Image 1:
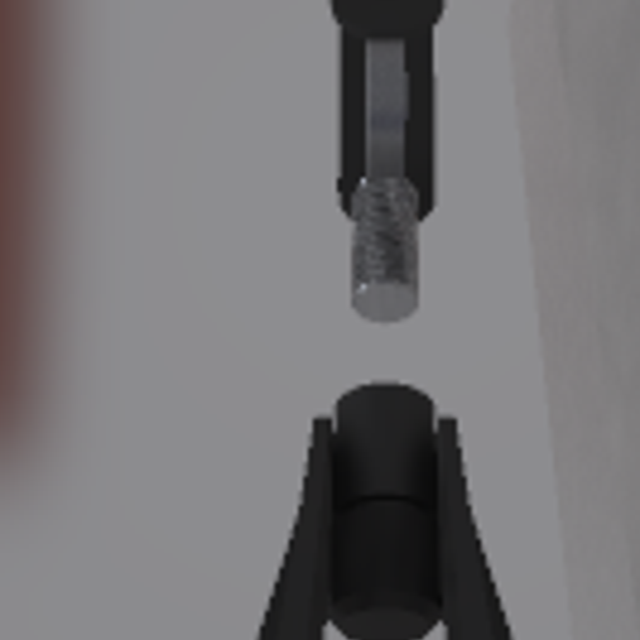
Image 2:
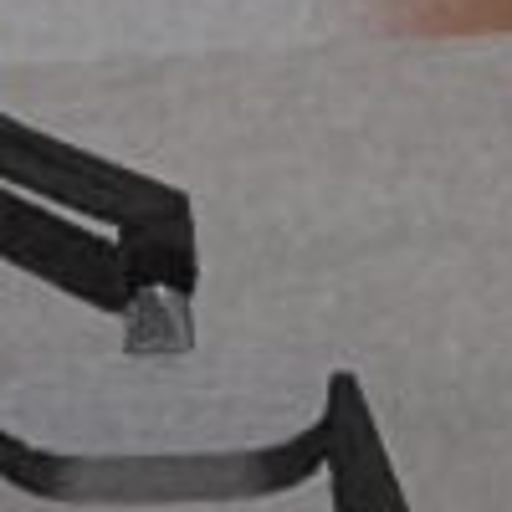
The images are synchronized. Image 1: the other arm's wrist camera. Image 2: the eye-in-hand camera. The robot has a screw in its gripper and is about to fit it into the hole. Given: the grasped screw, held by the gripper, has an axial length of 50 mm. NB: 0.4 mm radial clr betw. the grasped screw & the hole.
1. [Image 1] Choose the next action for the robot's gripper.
It's lined up and straight, so slide it straight in.
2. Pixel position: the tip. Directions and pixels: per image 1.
(384, 304)
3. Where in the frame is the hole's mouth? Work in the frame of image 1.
(384, 411)
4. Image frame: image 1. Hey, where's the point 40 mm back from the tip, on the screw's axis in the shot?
(385, 114)
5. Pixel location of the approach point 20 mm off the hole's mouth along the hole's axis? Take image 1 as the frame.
(384, 294)
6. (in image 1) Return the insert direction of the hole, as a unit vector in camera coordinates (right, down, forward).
[0.00, 0.73, -0.69]
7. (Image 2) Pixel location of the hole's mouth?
(156, 273)
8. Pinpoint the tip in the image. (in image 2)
(159, 315)
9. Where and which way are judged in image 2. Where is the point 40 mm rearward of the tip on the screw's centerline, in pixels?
(161, 439)
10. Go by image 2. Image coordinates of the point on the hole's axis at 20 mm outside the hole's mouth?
(157, 319)
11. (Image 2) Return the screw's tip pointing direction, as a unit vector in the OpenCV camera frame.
[-0.04, -0.21, 0.98]
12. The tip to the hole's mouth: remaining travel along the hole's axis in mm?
18 mm
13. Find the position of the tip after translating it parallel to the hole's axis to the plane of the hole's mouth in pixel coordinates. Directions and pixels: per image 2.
(158, 273)
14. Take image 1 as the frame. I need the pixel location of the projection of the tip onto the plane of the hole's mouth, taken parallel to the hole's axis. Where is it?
(384, 412)
